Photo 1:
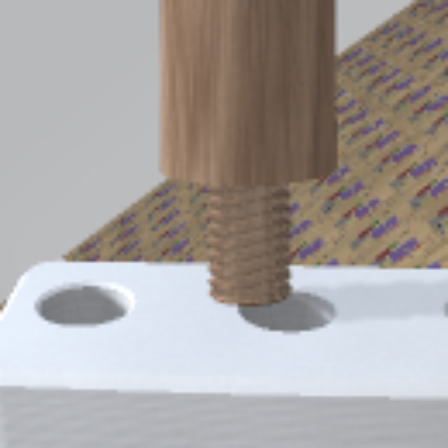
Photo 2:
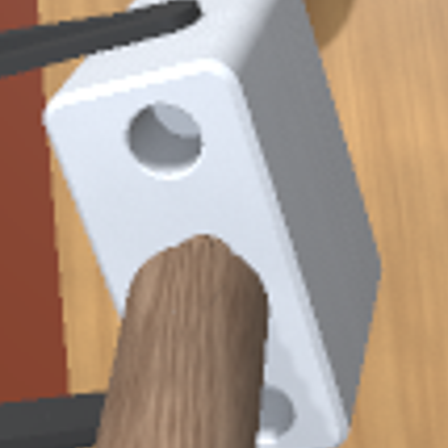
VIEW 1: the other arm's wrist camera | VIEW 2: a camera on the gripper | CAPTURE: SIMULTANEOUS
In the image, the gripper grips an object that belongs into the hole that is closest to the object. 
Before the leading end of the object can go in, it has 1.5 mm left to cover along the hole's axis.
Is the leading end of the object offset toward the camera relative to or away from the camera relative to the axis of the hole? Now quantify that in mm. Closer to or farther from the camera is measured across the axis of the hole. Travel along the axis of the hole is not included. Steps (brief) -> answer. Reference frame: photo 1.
Photo 1: tip at (250, 294), hole at (289, 307)
Photo 2: tip at (204, 262), hole at (214, 284)
Let g be the gap along the axis, d the offset away from photo 1's camera, and s the offset to the right in photo 1
s ≈ -4.6 mm
In photo 1 it looks 1.5 mm out along the axis: 0.89 g + 0.45 d + 0.01 s = 1.5
In photo 2 it looks -2.4 mm out along the axis: 0.53 g - 0.54 d + 0.66 s = -2.4
Solving: g = 1.6 mm, d = 0.4 mm
So: away, 0.4 mm
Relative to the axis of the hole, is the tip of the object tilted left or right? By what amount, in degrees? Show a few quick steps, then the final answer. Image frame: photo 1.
Tip at (250, 294)
30 mm back along its center line: (248, 37)
If it were straight, that would be at (250, 43)
The difference has a component of 3.7 px left
At about 9.13 px/mm, that's 3.7 / 9.13 = 0.4 mm
Its tail end leans asin(0.4 / 30) = 1° that way, so its tip points right
So: right, 1°
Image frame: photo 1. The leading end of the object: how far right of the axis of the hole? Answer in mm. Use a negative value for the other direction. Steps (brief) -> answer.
Tip at (250, 294), hole at (289, 307)
Gap along the axis ≈ 1.5 mm
Pushed straight in, it lands at (250, 306)
Its miss has a component of 38.9 px left
Scale that way ≈ 8.5 px/mm
Offset = 38.9 / 8.5 = 4.6 mm
So: -4.6
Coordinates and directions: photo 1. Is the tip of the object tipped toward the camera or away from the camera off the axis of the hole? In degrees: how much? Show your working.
If it were straight, the object would be seen about 64° from end-on
It's seen about 73° from end-on
Its tail end leans 73 - 64 = 9° away from the camera, so its tip points toward the camera
So: toward, 9°
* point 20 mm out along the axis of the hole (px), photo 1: (291, 145)
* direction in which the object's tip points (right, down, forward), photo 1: [0.00, 0.96, 0.27]
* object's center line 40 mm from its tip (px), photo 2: (183, 400)
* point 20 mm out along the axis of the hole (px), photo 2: (185, 354)
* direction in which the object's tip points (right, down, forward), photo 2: [0.10, -0.43, 0.90]
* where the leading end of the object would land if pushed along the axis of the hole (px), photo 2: (206, 258)
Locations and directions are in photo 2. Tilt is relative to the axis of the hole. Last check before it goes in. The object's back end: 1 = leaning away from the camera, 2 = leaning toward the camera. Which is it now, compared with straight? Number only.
2
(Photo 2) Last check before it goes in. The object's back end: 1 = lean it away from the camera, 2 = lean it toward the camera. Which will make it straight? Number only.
1
